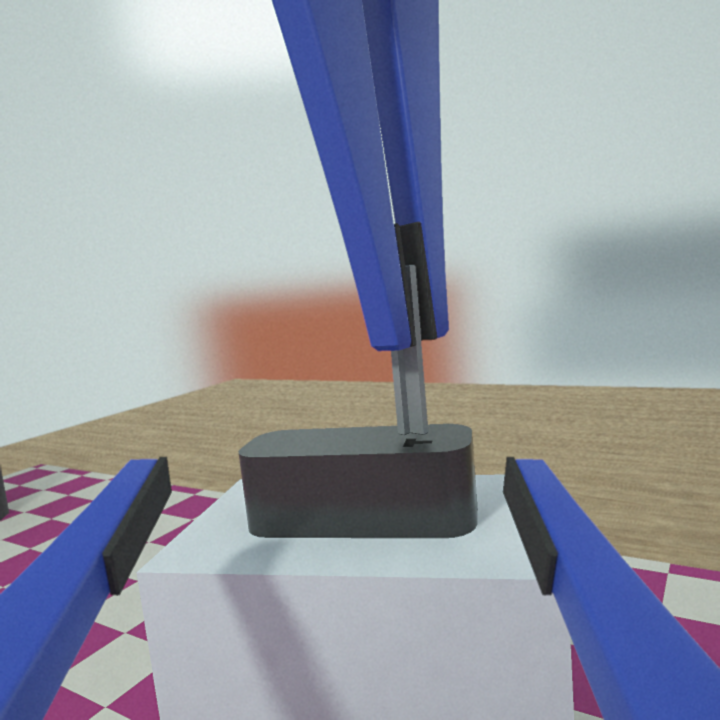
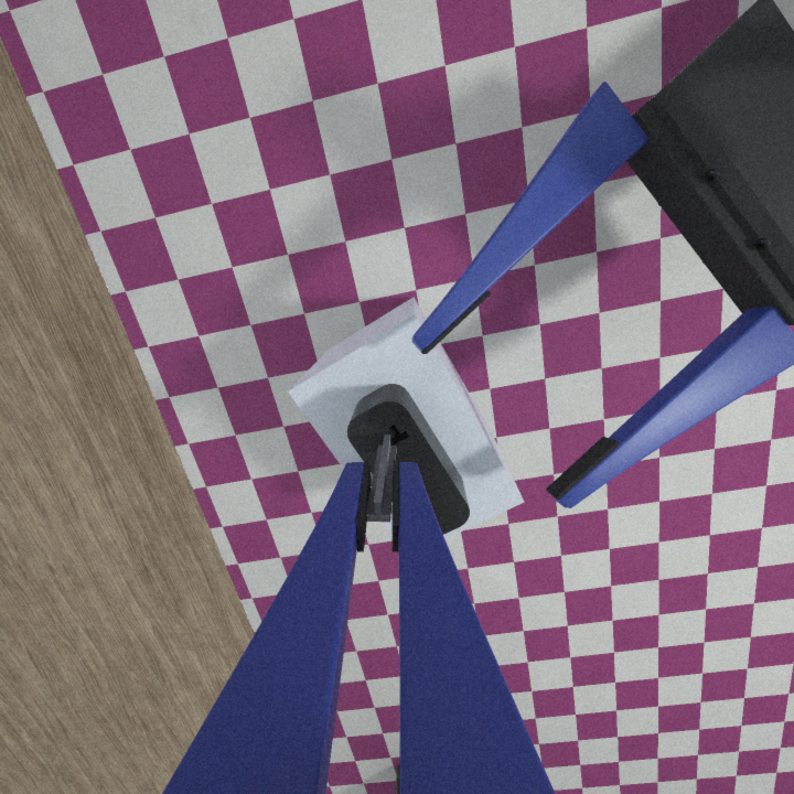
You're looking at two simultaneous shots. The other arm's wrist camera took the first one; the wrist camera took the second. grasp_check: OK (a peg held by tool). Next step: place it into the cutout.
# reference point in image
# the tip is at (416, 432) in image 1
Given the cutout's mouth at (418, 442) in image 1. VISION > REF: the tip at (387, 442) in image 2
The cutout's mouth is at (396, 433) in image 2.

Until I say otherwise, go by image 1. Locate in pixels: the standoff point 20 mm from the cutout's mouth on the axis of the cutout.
(412, 377)

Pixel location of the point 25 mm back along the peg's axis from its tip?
(409, 353)

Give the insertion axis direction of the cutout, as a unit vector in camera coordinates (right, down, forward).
[0.10, 0.98, 0.15]

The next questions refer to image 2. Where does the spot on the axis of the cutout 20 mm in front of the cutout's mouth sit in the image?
(394, 454)

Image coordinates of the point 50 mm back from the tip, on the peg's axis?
(378, 509)

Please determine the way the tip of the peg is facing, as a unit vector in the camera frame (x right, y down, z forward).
[0.04, -0.32, 0.95]

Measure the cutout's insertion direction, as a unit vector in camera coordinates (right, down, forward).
[0.04, -0.32, 0.95]

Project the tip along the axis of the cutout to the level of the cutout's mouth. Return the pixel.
(387, 440)

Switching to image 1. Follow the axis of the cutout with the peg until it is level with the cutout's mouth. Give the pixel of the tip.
(416, 437)

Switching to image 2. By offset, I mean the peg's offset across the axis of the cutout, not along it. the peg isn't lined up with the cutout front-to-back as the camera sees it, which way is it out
back, away from the camera

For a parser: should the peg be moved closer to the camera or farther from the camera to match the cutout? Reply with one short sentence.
It should be moved closer to the camera.

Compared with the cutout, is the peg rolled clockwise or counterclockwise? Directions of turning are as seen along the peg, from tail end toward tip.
Clockwise

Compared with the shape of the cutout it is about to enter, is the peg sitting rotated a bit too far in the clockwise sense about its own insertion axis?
Yes
